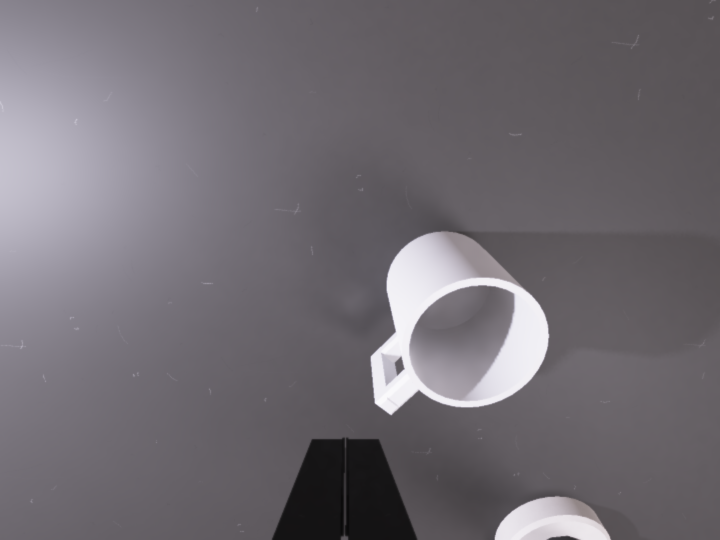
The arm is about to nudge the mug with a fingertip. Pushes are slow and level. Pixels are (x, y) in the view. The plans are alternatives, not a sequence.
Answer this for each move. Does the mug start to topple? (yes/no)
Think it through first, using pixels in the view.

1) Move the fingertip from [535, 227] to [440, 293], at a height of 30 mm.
Center of mass: [444, 313]
The push is 30 mm up, and the edge of the base is 29 mm past the center of mass.
Tipping takes table friction over about 1.0, and most tables have less.
Answer: no

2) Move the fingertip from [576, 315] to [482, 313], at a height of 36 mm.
Center of mass: [444, 313]
The push is 36 mm up, and the edge of the base is 31 mm past the center of mass.
Tipping takes table friction over about 0.9, and most tables have less.
Answer: no
